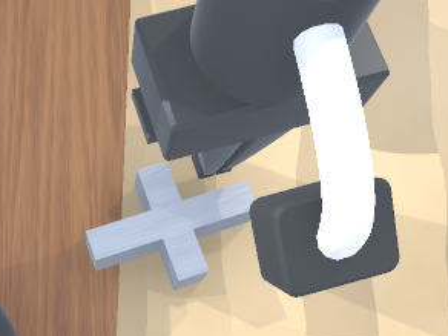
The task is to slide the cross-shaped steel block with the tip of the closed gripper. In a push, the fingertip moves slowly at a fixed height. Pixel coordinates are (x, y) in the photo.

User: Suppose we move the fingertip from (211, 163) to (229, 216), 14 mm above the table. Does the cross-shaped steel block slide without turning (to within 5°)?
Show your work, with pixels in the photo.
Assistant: In the photo, it goes mostly down.
The center of mass is at (169, 226).
The push's line passes right of the center of mass.
Pushing down, right of the center of mass, turns it clockwise.
Answer: No
